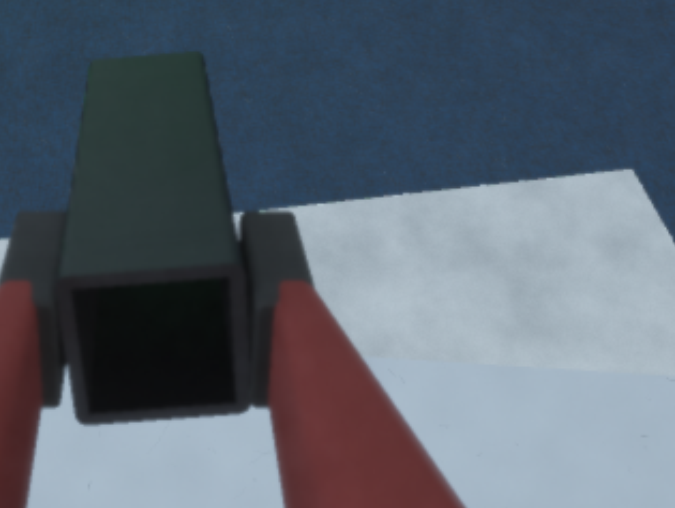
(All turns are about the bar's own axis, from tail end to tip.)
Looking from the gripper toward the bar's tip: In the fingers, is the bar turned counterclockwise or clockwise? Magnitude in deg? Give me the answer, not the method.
4.8° counterclockwise

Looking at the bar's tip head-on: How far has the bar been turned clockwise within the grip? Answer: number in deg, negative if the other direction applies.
4.8

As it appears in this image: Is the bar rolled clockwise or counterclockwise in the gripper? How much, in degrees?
4.8° counterclockwise
